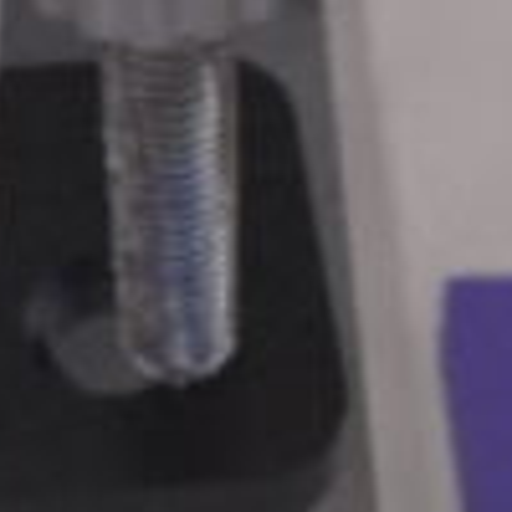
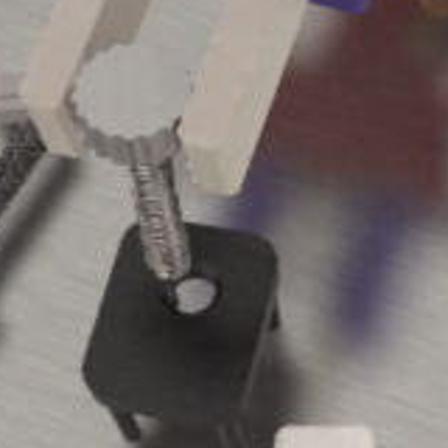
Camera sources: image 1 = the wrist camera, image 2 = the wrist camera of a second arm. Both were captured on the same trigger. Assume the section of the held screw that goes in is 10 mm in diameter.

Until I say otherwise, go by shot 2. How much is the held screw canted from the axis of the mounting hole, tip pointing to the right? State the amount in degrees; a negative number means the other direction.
-4

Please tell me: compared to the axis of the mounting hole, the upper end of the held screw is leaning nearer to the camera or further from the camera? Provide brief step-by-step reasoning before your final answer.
If it were straight, the held screw would be seen about 29° from end-on
It's seen about 33° from end-on
Its upper end leans 33 - 29 = 4° further from the camera, so its tip points nearer to the camera
Final answer: Further

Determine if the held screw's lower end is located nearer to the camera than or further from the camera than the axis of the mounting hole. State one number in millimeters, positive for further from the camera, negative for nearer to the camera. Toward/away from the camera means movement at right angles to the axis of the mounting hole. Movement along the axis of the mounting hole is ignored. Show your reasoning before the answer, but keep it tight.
Shot 2: tip at (169,263), mounting hole at (190,287)
Shot 1: tip at (178,332), mounting hole at (110,318)
Let g be the gap along the axis, d the offset away from shot 2's camera, and s the offset to the right in shot 2
s ≈ -2.8 mm
In shot 2 it looks 6.7 mm out along the axis: 0.47 g + 0.88 d + 0.01 s = 6.7
In shot 1 it looks -1.4 mm out along the axis: 0.6 g - 0.67 d - 0.43 s = -1.4
Solving: g = 2.6 mm, d = 6.2 mm
Final answer: 6.2

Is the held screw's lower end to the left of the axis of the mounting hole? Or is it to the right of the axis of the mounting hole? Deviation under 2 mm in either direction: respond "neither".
Left

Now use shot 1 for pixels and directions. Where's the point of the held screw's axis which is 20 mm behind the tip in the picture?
(172,195)

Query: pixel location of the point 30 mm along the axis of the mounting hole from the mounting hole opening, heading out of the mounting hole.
(99,80)

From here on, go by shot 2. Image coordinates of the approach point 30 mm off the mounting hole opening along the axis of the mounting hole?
(170,223)

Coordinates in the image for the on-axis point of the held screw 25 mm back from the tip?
(156,201)

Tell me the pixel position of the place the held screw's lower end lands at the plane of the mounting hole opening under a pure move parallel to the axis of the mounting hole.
(171,268)

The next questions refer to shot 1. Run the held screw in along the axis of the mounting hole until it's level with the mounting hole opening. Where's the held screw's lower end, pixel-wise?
(178,351)

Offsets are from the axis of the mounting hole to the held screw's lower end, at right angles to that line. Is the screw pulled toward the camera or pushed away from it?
pulled

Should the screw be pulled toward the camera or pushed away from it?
pushed
